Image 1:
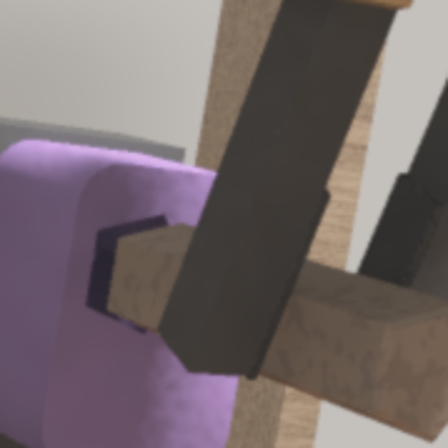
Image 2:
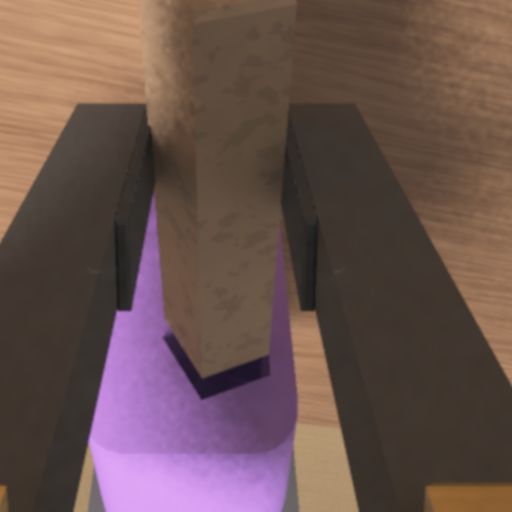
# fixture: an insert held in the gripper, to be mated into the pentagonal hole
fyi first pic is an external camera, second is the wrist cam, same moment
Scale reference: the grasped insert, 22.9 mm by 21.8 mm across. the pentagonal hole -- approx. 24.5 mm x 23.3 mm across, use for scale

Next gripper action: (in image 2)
It's lined up and straight, so guide it straight in.
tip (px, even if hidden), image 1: [153, 277]
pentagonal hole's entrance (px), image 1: [137, 272]
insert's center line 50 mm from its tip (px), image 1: [296, 327]
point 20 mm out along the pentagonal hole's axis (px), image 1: [188, 290]
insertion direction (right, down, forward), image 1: [-0.44, -0.21, 0.87]
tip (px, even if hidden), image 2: [220, 321]
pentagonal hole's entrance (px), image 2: [220, 337]
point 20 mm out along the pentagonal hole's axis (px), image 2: [221, 283]
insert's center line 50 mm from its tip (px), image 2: [221, 160]
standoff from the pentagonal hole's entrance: 6.5 mm
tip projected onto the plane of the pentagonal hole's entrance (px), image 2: [220, 338]
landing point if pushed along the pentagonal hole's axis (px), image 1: [137, 271]
